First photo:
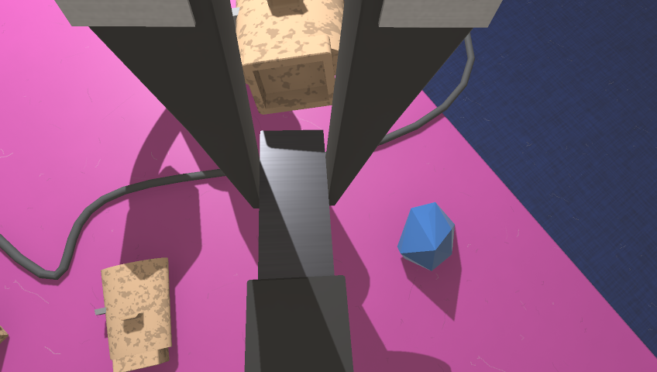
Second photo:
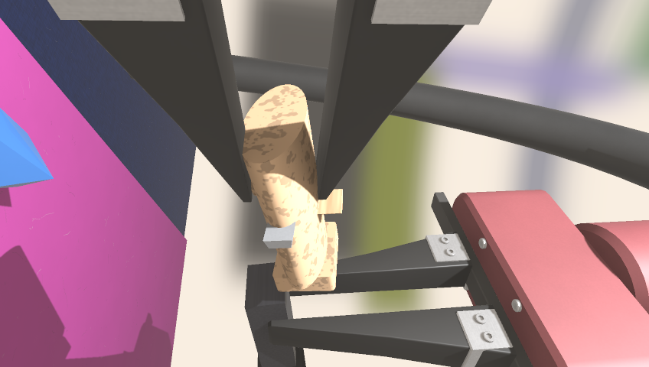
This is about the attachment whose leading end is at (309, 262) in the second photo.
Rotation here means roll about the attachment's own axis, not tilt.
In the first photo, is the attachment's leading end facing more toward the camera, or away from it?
toward

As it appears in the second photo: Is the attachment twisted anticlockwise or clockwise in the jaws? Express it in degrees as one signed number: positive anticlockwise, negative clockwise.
-10

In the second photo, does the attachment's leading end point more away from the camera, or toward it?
away
